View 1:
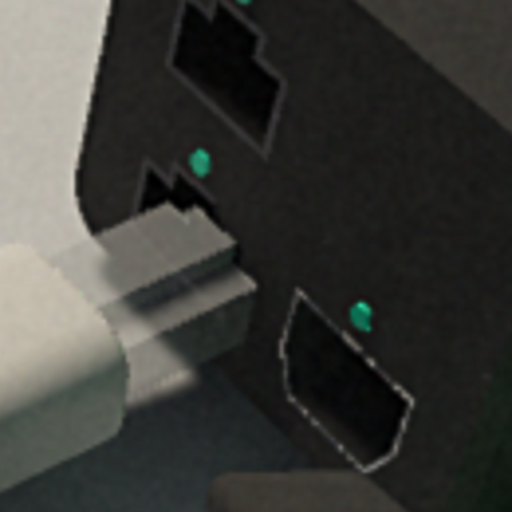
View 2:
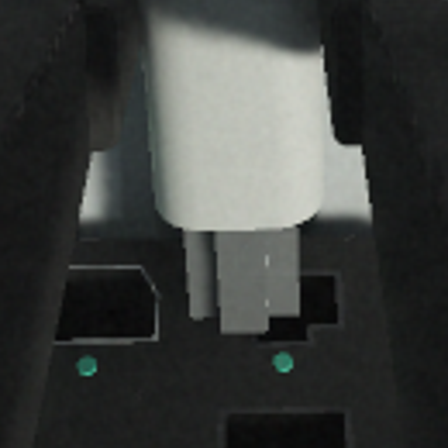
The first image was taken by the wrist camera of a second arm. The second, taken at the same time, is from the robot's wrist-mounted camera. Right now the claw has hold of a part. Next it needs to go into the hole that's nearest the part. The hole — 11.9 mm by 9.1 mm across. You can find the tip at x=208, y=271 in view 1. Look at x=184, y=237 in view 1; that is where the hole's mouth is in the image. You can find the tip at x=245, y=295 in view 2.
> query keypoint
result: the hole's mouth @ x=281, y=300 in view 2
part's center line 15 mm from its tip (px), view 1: x=65, y=338
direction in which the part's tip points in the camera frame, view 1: [0.86, -0.37, 0.35]
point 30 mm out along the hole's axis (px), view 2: x=279, y=87
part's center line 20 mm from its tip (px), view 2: x=237, y=151
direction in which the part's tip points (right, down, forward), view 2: [0.03, 0.87, 0.49]
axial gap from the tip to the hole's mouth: 0.4 mm
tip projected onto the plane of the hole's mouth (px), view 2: x=245, y=297
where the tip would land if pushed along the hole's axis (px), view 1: x=212, y=269
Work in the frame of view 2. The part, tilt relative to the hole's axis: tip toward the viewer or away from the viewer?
toward
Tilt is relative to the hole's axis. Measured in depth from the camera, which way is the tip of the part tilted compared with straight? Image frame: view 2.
Toward the camera
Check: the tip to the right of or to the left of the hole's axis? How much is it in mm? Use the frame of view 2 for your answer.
3.9 mm left
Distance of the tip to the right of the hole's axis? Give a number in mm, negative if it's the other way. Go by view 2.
-3.9
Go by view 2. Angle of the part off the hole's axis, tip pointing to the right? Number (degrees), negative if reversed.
1.2
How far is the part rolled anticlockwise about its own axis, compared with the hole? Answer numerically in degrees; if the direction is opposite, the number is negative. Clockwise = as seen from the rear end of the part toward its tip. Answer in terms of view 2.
0.0
